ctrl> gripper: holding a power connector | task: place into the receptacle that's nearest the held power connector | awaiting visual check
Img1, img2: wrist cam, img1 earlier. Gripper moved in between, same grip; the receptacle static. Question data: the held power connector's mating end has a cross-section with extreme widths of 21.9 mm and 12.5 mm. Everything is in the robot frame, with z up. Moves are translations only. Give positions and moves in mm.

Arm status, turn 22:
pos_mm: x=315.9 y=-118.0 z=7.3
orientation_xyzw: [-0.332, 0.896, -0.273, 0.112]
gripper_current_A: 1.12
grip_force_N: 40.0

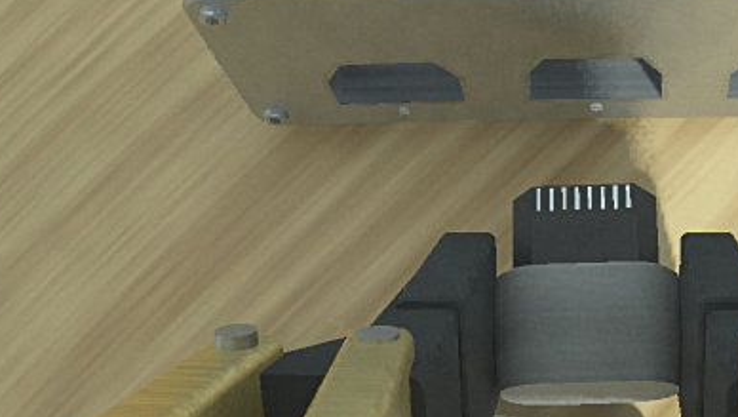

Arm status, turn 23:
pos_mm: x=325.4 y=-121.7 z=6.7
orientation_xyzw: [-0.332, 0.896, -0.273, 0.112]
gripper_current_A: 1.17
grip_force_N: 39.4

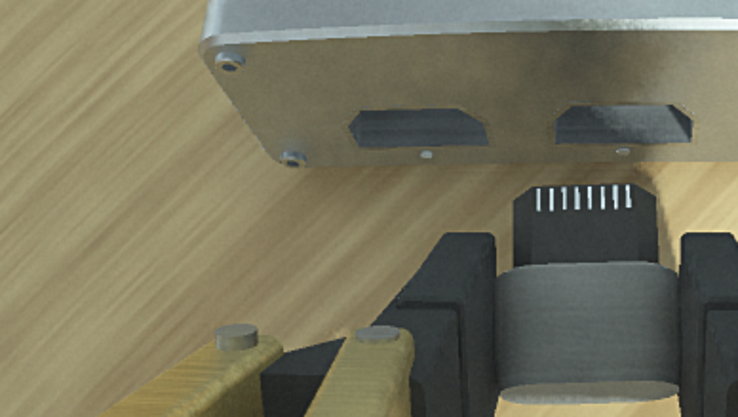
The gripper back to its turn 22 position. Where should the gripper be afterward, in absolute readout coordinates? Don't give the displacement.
x=315.9 y=-118.0 z=7.3
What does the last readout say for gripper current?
1.17 A
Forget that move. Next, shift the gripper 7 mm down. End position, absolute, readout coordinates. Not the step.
x=325.4 y=-121.7 z=-0.3
